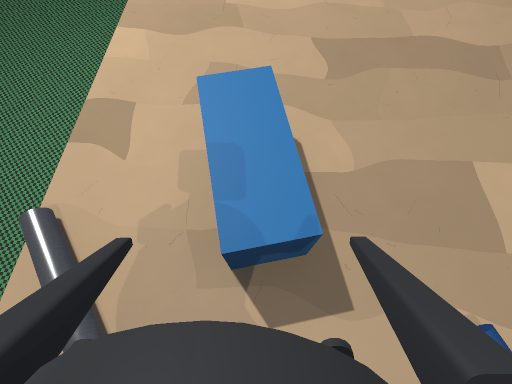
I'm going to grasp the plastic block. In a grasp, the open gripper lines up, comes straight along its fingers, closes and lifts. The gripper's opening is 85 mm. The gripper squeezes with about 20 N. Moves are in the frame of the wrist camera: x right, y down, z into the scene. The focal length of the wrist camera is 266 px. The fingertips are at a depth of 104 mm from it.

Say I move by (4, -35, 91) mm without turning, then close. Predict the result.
It's held firmly, and lifts cleanly.

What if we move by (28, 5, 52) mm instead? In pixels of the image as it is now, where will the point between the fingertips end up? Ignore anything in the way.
(293, 233)

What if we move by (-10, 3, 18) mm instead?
(221, 239)
